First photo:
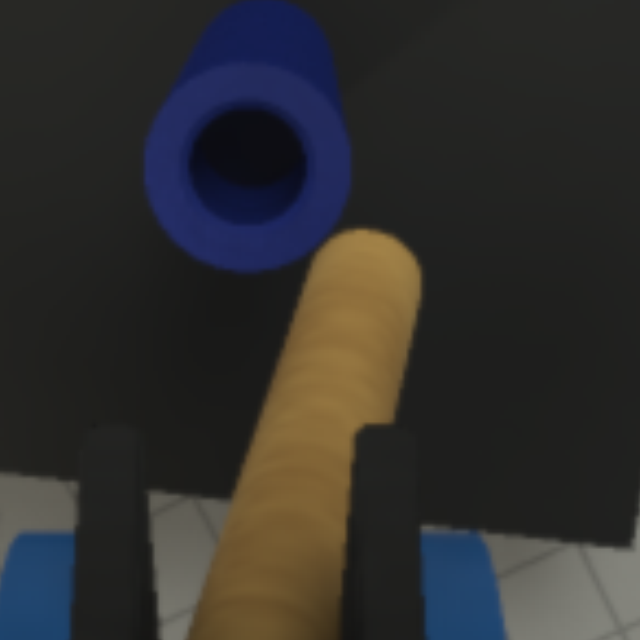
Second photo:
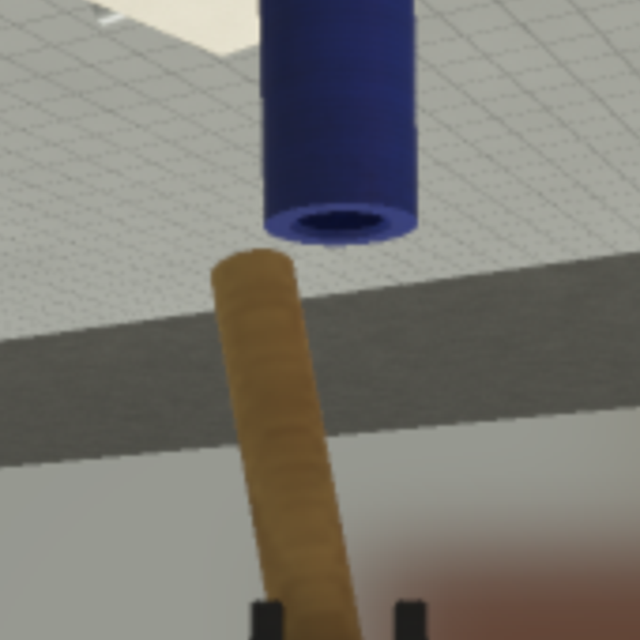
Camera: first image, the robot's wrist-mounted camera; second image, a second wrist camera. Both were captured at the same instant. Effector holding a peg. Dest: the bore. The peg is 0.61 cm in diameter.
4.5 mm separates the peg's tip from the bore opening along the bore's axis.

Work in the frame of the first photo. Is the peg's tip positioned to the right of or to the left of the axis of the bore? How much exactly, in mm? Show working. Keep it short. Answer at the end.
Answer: Leading end at (365, 282), bore at (247, 168)
Gap along the axis ≈ 4.5 mm
Pushed straight in, it lands at (362, 265)
Its miss has a component of 115.9 px right
Scale that way ≈ 17.77 px/mm
Offset = 115.9 / 17.77 = 6.5 mm
Answer: Right, 6.5 mm
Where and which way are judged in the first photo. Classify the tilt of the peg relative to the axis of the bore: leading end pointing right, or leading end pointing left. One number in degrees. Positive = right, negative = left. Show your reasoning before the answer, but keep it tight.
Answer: Leading end at (365, 282)
30 mm back along its center line: (275, 605)
If it were straight, that would be at (392, 442)
The difference has a component of 114.4 px left
At about 24.95 px/mm, that's 114.4 / 24.95 = 4.6 mm
Its rear end leans asin(4.6 / 30) = 9° that way, so its leading end points right
Answer: +9
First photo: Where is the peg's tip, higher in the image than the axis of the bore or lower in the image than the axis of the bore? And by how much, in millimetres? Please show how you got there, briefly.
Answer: Leading end at (365, 282), bore at (247, 168)
Gap along the axis ≈ 4.5 mm
Pushed straight in, it lands at (362, 265)
Its miss has a component of 96.2 px toward the bottom of the picture
Scale that way ≈ 17.69 px/mm
Offset = 96.2 / 17.69 = 5.4 mm
Answer: Lower, 5.4 mm
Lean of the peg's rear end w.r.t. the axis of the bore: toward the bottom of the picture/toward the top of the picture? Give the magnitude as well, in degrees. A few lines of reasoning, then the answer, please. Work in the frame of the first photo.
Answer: Leading end at (365, 282)
30 mm back along its center line: (275, 605)
If it were straight, that would be at (392, 442)
The difference has a component of 174.4 px toward the bottom of the picture
At about 23.75 px/mm, that's 174.4 / 23.75 = 7.3 mm
Its rear end leans asin(7.3 / 30) = 14° that way, so its leading end points toward the top of the picture
Answer: Down, 14°
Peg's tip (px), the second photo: (251, 271)
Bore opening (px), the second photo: (341, 225)
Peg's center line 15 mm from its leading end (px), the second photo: (286, 465)
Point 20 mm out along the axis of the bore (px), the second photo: (346, 494)
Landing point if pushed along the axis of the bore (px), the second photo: (250, 206)
